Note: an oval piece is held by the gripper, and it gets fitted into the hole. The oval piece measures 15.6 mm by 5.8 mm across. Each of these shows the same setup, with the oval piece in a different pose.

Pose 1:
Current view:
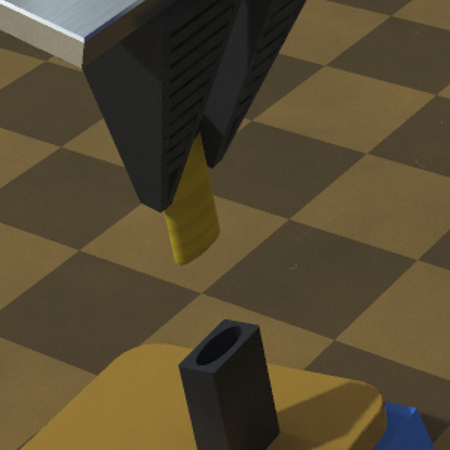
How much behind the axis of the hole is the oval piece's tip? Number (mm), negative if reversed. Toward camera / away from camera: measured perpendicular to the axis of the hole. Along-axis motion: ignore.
0.0
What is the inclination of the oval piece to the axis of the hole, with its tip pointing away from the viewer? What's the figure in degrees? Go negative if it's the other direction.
0
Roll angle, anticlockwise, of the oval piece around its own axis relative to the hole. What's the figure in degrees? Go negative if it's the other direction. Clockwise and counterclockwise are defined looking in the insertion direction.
0
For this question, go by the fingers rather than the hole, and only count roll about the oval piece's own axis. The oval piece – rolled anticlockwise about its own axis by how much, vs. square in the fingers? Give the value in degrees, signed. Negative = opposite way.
0
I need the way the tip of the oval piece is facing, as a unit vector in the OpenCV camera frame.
[0.15, 0.88, 0.46]

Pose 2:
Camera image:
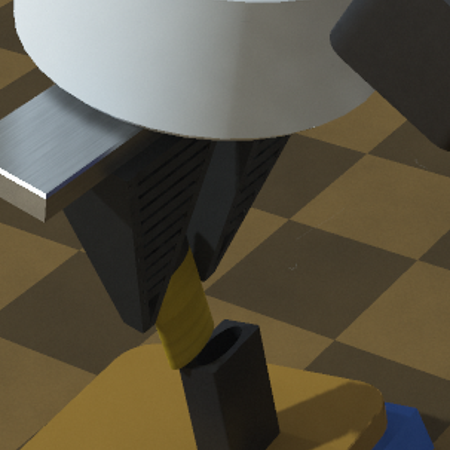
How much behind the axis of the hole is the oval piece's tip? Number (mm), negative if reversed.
-1.2
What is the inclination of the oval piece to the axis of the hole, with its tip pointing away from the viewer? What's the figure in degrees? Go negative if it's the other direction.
13
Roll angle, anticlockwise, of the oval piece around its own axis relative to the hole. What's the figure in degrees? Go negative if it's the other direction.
-3
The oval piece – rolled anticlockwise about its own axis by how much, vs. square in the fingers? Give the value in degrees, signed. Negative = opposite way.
1
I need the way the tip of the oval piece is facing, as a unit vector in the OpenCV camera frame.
[0.17, 0.74, 0.65]

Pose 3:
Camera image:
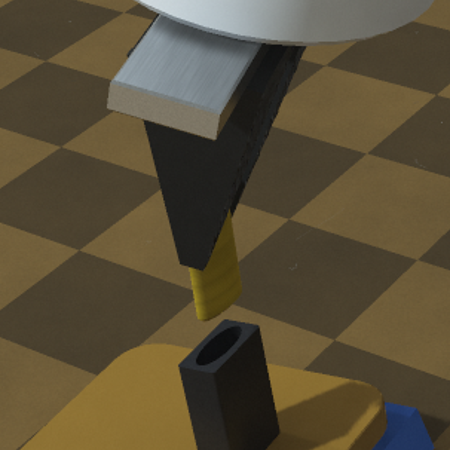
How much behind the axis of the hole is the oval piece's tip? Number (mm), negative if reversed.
0.4
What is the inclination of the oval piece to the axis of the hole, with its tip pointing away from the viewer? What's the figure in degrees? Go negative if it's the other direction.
-3
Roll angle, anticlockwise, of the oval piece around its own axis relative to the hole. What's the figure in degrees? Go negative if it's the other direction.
-1
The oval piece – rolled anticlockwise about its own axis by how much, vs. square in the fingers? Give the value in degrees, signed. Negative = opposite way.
-16
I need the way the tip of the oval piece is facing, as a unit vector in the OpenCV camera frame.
[0.12, 0.91, 0.40]

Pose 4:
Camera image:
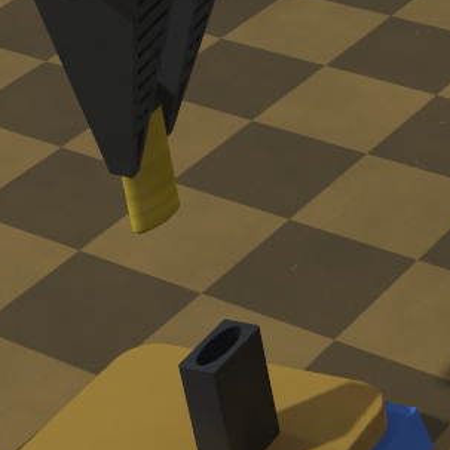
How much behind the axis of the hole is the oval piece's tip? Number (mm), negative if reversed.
16.6
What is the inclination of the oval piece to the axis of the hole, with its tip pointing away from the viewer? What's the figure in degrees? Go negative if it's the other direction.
-5
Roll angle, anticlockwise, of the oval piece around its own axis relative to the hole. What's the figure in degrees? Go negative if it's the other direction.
-3
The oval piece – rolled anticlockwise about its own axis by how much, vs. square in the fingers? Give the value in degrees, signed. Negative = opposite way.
-15
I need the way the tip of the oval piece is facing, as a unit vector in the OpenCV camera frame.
[0.14, 0.91, 0.38]

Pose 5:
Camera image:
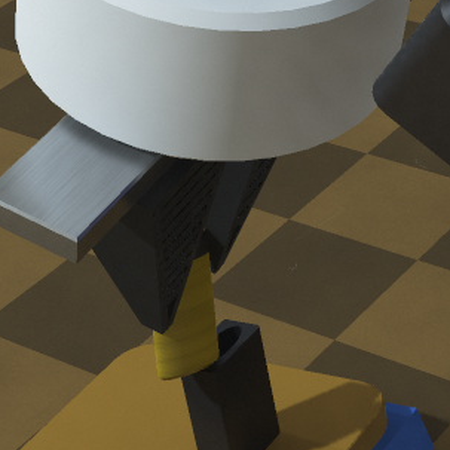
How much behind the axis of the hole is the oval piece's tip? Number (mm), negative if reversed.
-9.2
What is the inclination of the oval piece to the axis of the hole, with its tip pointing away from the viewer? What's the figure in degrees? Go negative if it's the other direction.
-8
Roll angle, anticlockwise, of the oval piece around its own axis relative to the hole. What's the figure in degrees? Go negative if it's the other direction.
-20
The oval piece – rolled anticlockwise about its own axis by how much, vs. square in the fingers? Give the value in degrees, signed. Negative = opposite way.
-20
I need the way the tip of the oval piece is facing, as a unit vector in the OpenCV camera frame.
[0.07, 0.95, 0.31]

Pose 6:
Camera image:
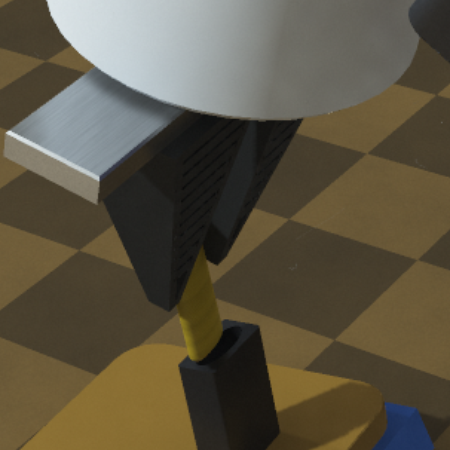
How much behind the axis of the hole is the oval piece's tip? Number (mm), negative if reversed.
-3.2
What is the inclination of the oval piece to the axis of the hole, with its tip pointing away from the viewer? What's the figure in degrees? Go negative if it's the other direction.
-3
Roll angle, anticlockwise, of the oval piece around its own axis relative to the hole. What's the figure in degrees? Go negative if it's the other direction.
15
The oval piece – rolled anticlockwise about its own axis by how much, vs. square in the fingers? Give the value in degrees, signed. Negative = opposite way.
15
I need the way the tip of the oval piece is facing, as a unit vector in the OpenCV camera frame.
[0.18, 0.90, 0.40]
